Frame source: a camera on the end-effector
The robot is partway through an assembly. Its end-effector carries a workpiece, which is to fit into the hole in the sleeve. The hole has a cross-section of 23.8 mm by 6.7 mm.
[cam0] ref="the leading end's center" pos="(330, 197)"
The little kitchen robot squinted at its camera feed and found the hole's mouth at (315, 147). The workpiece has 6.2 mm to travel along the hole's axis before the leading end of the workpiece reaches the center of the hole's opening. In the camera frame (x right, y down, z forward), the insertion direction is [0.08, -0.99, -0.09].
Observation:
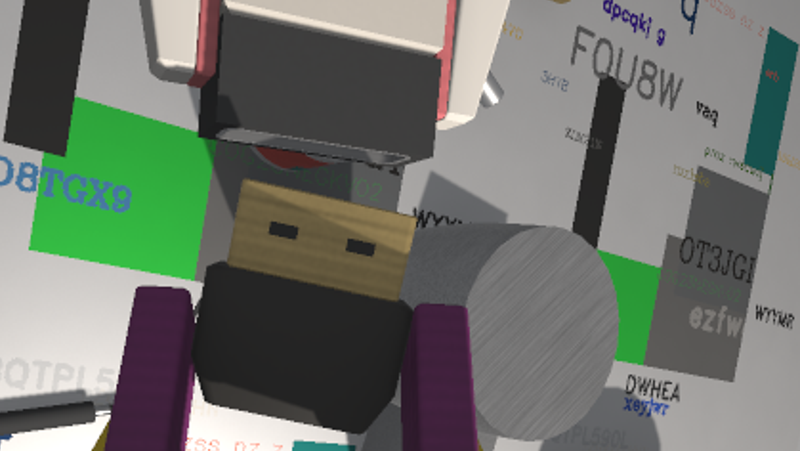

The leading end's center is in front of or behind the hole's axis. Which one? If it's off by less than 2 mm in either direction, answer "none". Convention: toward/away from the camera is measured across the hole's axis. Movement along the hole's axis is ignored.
none

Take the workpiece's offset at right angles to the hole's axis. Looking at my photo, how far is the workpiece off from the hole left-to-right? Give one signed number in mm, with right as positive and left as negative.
+2.5 mm

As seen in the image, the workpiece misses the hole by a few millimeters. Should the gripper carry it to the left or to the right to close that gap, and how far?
To the left, 2.5 mm

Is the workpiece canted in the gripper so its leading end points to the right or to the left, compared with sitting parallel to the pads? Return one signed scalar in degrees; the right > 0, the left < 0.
9

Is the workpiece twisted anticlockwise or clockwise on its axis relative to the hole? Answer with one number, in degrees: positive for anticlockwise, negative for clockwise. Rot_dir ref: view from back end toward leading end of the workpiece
19

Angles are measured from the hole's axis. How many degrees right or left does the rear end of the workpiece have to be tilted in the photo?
7° right.

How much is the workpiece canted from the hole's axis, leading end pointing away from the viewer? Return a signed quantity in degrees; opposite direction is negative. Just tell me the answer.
-6

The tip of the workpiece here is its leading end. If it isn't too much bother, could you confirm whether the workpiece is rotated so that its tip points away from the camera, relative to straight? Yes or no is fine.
No
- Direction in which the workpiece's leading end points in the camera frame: [0.21, -0.96, -0.17]
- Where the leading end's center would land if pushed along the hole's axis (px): (334, 150)
